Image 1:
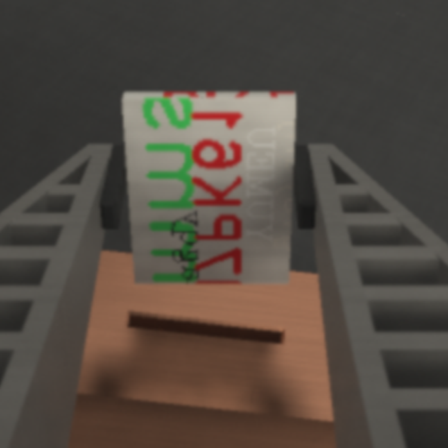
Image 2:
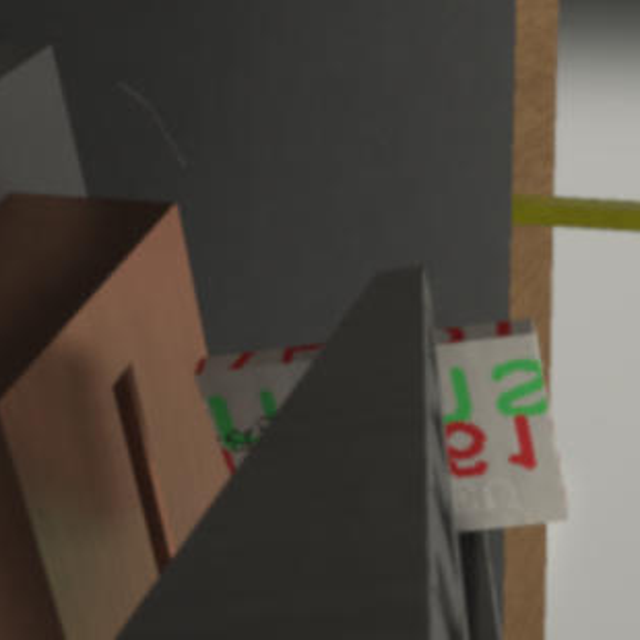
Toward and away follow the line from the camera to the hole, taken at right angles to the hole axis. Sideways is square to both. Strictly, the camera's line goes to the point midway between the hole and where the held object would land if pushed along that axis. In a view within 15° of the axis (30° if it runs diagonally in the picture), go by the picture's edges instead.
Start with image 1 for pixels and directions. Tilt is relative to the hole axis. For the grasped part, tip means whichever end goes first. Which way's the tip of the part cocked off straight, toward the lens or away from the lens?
Toward

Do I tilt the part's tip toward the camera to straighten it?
No.

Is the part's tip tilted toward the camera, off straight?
Yes.

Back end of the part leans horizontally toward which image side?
Left

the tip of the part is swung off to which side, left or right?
right

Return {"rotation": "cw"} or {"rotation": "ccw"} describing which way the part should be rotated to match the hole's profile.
{"rotation": "cw"}

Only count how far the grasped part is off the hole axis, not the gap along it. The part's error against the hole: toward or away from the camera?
Away
